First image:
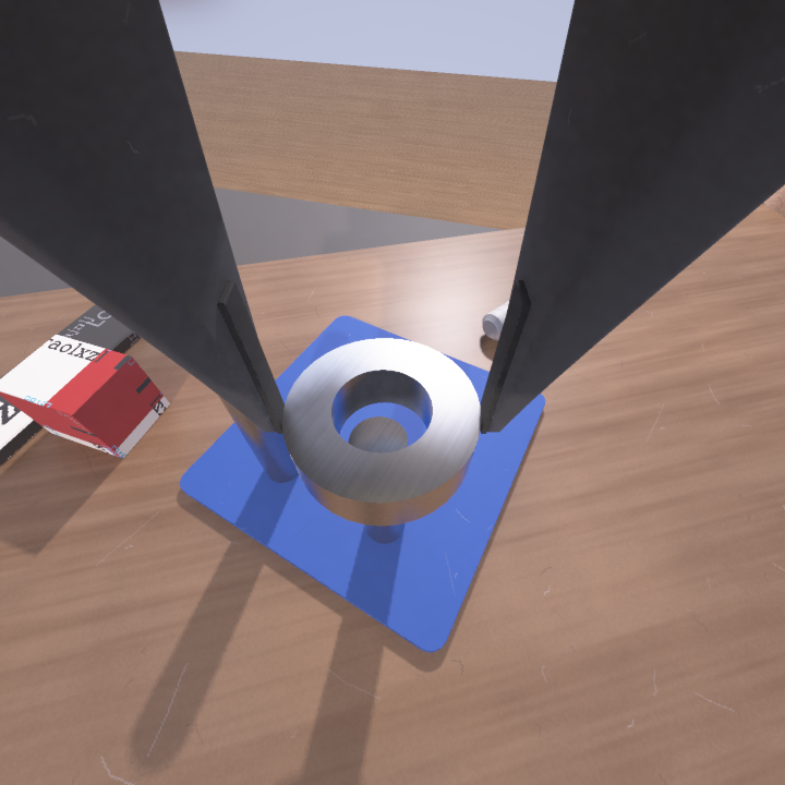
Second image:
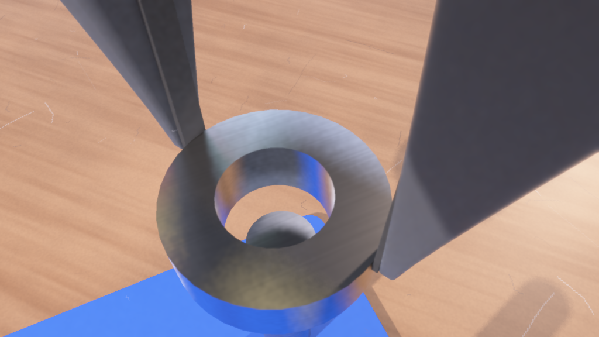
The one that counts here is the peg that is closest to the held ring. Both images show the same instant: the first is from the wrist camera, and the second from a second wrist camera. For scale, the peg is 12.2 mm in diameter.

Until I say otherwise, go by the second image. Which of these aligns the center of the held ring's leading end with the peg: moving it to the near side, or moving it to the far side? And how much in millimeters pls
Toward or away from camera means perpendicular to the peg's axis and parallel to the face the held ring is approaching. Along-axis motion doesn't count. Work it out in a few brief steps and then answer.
The second image: bottom at x=277, y=228, peg at x=281, y=241
The first image: bottom at x=383, y=438, peg at x=378, y=441
Let g be the gap along the axis, d the offset away from the second image's camera, and s the offset to the right in the second image
s ≈ -0.5 mm
In the second image it looks 2.1 mm out along the axis: 0.46 g + 0.89 d + 0.01 s = 2.1
In the first image it looks 0.3 mm out along the axis: 0.51 g - 0.71 d - 0.49 s = 0.3
Solving: g = 2.0 mm, d = 1.3 mm
Final answer: 1.3 mm to the near side

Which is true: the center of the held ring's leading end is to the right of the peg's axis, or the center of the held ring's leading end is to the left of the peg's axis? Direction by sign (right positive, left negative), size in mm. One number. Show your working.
Bottom at x=277, y=228, peg at x=281, y=241
Gap along the axis ≈ 2.1 mm
Pushed straight on, it lands at x=278, y=234
Its miss has a component of 2.8 px left
Scale that way ≈ 5.85 px/mm
Offset = 2.8 / 5.85 = 0.5 mm
Final answer: -0.5
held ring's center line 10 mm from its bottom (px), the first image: x=382, y=410
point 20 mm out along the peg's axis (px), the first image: x=373, y=378
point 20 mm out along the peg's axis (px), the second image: x=276, y=172
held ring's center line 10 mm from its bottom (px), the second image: x=275, y=196
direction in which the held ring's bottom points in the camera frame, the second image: [0.00, 0.60, 0.80]
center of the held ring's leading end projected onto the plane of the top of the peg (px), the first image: x=384, y=444
